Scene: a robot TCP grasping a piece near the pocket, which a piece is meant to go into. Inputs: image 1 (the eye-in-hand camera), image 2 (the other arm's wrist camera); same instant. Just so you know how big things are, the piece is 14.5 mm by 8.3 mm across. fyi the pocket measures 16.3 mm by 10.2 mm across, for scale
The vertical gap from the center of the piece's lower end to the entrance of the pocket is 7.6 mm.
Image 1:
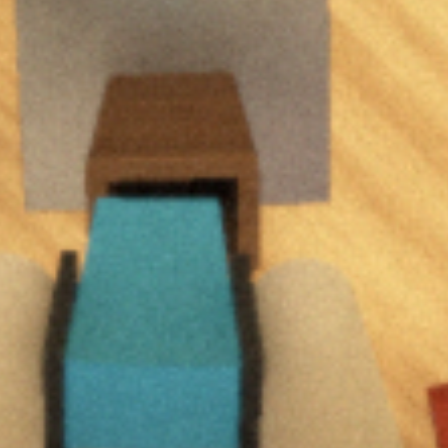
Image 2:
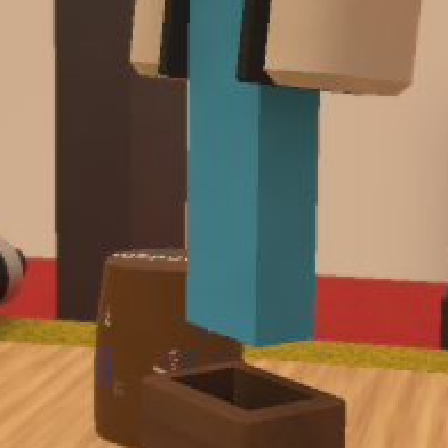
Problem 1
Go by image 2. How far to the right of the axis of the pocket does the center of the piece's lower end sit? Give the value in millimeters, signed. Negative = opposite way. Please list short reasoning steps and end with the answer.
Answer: Leading end at (248, 330), pocket at (240, 387)
Gap along the axis ≈ 7.6 mm
Pushed straight in, it lands at (247, 392)
Its miss has a component of 6.7 px to the right
Scale that way ≈ 8.32 px/mm
Offset = 6.7 / 8.32 = 0.8 mm
Answer: 0.8
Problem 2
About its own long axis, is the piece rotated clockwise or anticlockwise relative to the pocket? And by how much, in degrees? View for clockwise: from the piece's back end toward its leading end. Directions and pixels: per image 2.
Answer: 3° clockwise
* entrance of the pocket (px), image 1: (173, 218)
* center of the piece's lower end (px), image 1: (157, 232)
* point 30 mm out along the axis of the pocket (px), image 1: (174, 300)
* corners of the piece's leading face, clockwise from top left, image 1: (96, 197), (218, 200), (216, 265), (96, 263)
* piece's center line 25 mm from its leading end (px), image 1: (154, 304)
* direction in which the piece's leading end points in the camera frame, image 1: [-0.01, -0.09, 1.00]
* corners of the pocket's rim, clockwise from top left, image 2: (168, 378), (233, 366), (317, 397), (248, 411)
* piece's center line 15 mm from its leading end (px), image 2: (250, 206)
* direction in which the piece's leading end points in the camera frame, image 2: [0.00, 0.99, 0.15]
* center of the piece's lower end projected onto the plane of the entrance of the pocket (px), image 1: (157, 214)
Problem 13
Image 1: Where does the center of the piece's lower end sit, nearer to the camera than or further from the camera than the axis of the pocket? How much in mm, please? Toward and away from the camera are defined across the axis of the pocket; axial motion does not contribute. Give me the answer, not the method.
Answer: 0.4 mm nearer
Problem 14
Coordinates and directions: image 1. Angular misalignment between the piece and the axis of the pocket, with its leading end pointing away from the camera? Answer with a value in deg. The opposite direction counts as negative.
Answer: 0
